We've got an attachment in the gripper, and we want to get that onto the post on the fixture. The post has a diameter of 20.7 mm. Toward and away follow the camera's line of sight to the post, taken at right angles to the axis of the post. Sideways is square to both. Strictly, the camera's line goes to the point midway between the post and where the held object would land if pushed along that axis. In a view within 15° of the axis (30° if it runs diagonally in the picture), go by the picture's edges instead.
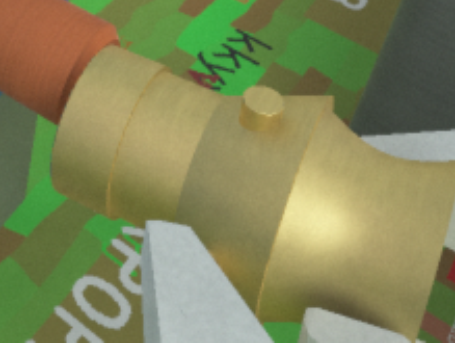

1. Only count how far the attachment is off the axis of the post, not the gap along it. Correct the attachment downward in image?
No
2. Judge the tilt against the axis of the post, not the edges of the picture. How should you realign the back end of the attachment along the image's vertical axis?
Tilt it down
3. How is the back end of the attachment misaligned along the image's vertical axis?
Tilted up
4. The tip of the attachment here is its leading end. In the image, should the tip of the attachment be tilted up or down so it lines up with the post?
up
